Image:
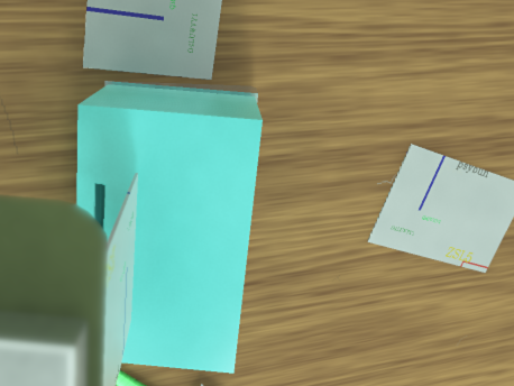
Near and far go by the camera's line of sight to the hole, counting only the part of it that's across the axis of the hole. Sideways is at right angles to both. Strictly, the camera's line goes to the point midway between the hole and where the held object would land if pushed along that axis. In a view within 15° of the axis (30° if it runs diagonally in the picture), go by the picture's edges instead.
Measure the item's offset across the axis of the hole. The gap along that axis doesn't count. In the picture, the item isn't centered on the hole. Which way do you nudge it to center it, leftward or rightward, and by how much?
Leftward, 9.4 mm

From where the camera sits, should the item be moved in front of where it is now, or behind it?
behind

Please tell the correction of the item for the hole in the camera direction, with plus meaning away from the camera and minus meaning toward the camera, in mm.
+11.2 mm

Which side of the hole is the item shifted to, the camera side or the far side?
The camera side, 11.2 mm.

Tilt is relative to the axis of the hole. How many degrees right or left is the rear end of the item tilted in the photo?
2° right.

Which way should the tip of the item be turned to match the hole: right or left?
Right
